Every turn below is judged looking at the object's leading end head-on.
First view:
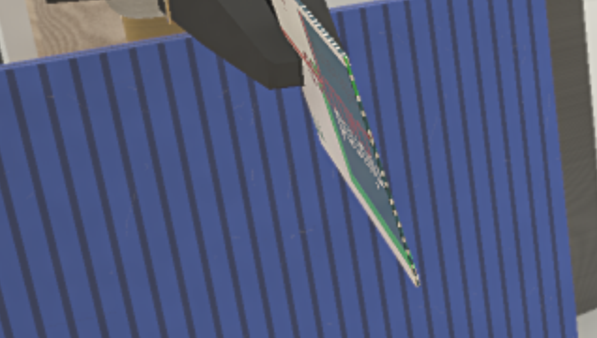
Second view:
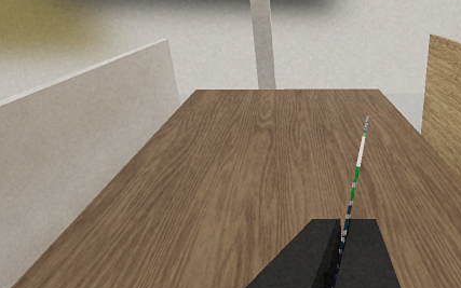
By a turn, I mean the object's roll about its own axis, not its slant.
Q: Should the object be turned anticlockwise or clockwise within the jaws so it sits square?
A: clockwise

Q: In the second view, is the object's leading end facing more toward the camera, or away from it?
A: away

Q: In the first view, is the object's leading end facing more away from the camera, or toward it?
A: toward
